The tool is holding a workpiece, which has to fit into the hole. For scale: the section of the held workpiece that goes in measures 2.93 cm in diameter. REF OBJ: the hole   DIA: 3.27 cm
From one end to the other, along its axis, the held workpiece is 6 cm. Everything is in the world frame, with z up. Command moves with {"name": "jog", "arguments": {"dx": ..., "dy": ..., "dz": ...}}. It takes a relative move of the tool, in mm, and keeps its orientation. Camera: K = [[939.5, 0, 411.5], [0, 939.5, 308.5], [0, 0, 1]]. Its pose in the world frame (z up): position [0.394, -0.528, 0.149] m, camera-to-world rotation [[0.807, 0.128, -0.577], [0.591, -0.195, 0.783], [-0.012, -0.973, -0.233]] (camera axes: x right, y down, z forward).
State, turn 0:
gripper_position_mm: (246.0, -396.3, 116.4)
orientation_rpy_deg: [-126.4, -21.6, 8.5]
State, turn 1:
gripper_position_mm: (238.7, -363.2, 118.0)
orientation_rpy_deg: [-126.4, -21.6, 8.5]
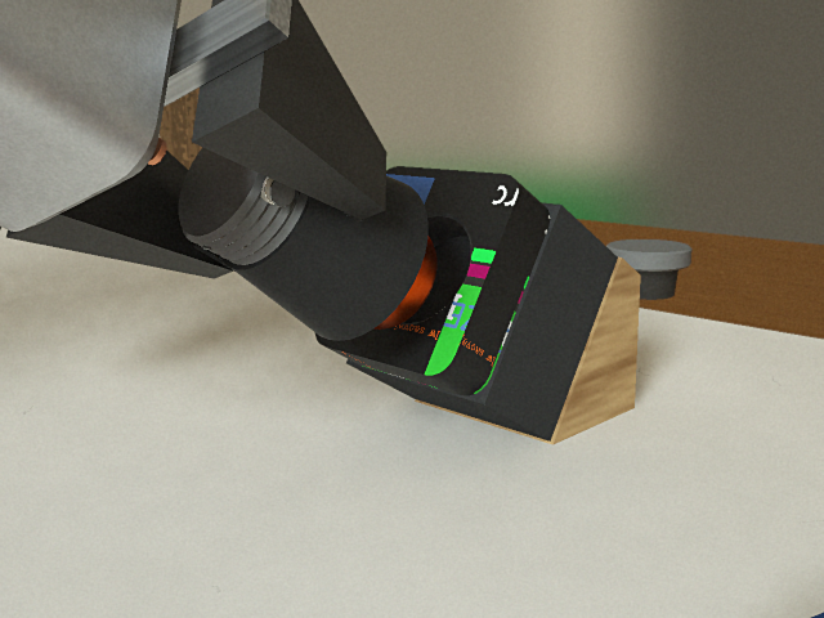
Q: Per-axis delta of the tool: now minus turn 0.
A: (-7.3, 33.1, 1.6)

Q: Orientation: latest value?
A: [-126.4, -21.6, 8.5]

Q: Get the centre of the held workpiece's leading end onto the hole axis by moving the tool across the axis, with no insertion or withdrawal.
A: {"name": "jog", "arguments": {"dx": -3.5, "dy": 4.8, "dz": 6.6}}
